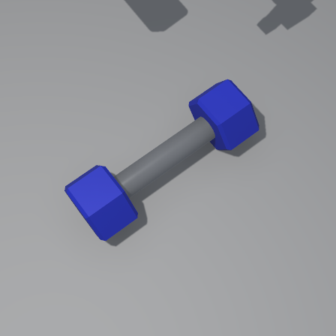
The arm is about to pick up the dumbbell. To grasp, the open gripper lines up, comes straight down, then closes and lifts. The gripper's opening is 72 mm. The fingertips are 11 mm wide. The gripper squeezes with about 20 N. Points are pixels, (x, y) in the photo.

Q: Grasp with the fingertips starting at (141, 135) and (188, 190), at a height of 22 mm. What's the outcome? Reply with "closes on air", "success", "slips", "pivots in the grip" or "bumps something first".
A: success
